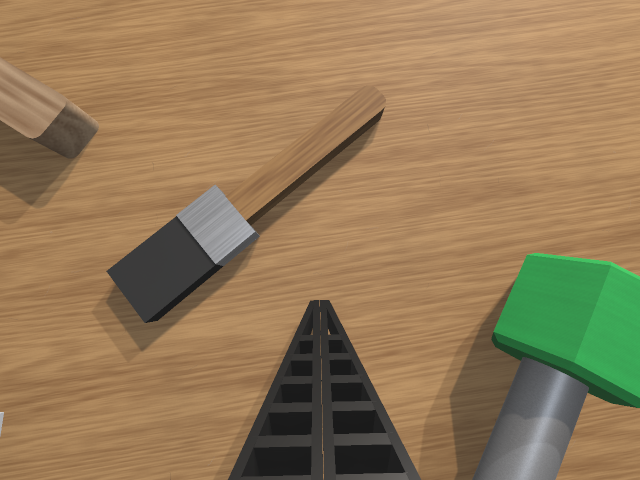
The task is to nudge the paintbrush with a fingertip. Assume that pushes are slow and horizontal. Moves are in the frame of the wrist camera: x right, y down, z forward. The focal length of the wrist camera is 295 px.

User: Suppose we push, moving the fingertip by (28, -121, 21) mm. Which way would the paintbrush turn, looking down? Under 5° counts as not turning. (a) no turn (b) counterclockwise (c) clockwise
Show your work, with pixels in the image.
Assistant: The push goes from (319, 308) to (366, 97).
In the image, it goes mostly up.
The center of mass is at (245, 205).
The push's line passes right of the center of mass.
Pushing up, right of the center of mass, turns it counterclockwise.
Answer: b
